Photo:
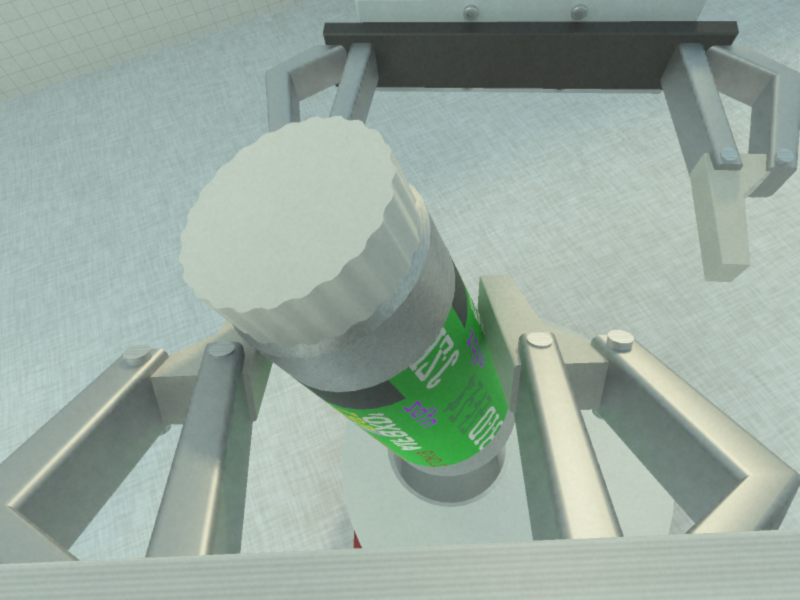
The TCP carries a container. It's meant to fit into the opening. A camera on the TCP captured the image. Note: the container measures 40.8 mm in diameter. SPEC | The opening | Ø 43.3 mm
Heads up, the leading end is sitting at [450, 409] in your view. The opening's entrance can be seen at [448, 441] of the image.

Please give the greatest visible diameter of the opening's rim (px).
115
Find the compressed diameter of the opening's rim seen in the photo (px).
112
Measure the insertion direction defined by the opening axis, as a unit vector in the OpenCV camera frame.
[0.09, 0.52, 0.85]
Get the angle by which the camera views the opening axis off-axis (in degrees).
17
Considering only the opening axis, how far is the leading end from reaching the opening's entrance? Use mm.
44 mm
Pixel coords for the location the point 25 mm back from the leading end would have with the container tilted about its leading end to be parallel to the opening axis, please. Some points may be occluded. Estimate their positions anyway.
[449, 376]
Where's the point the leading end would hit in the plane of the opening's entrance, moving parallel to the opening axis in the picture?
[452, 450]
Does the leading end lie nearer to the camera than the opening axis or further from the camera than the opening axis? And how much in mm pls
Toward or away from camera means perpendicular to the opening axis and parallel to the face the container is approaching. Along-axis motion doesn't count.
3 mm nearer
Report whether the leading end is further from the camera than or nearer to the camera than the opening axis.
nearer
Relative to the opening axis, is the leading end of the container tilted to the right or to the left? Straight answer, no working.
right
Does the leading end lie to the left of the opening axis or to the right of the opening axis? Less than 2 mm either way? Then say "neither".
neither
